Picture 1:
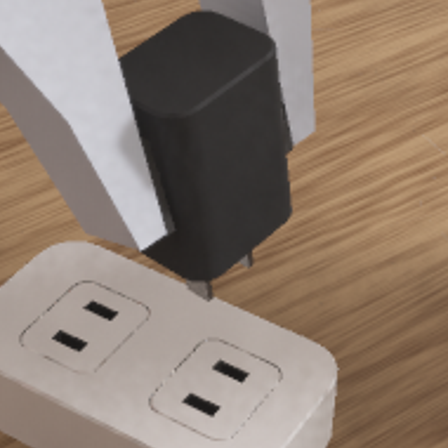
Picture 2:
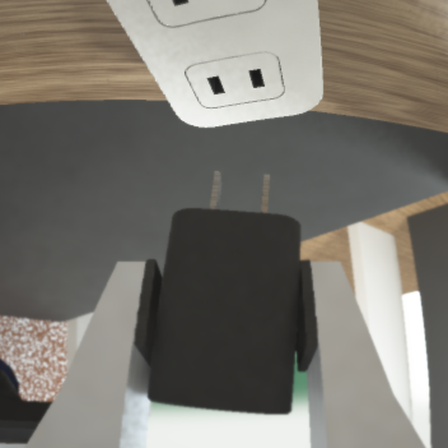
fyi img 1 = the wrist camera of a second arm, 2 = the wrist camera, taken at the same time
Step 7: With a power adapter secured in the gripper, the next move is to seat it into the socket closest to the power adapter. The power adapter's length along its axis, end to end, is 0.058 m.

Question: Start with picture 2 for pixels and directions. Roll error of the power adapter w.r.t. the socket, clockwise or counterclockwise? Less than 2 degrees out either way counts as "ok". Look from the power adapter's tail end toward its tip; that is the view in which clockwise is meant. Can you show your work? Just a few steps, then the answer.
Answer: Across its tip, its midline runs from (215, 176) to (269, 179)
Matched to the socket, that would run from (216, 178) to (269, 177)
So it's rolled about 11° clockwise
Answer: Clockwise

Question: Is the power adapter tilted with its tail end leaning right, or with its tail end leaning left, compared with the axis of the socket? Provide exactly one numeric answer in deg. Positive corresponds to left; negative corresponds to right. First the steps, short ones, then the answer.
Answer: Tip at (242, 177)
50 mm back along its center line: (223, 374)
If it were straight, that would be at (251, 374)
The difference has a component of 27.9 px left
At about 4.38 px/mm, that's 27.9 / 4.38 = 6.4 mm
Its tail end leans asin(6.4 / 50) = 7° that way, so its tip points right
Answer: 7

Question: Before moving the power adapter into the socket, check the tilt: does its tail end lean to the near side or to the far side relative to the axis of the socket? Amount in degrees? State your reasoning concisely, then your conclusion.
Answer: If it were straight, the power adapter would be seen about 63° from end-on
It's seen about 59° from end-on
Its tail end leans 63 - 59 = 4° to the near side, so its tip points to the far side
Answer: 4 degrees to the near side

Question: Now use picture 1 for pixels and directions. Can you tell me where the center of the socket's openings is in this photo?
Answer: (216, 387)

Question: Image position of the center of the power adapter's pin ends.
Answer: (221, 278)

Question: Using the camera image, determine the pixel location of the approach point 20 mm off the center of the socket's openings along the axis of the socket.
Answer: (218, 324)

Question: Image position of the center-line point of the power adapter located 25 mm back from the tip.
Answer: (208, 191)

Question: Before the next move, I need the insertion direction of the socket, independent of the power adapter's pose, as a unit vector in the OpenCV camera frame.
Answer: [-0.03, 0.77, 0.63]

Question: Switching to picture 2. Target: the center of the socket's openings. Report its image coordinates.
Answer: (236, 82)

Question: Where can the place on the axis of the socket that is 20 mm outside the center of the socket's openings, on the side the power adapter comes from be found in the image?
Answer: (238, 135)

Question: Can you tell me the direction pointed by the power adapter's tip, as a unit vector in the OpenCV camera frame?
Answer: [0.08, -0.94, 0.34]

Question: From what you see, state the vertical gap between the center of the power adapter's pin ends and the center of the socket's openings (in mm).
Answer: 33.6

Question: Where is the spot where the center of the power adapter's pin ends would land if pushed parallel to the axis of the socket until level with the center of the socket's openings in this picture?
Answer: (237, 82)

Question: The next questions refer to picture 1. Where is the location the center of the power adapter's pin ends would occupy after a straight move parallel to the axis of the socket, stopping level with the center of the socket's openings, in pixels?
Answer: (217, 386)

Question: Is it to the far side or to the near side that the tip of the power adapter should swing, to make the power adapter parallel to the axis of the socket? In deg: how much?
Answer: 3 degrees to the near side

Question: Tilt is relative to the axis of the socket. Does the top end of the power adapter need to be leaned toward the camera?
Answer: No
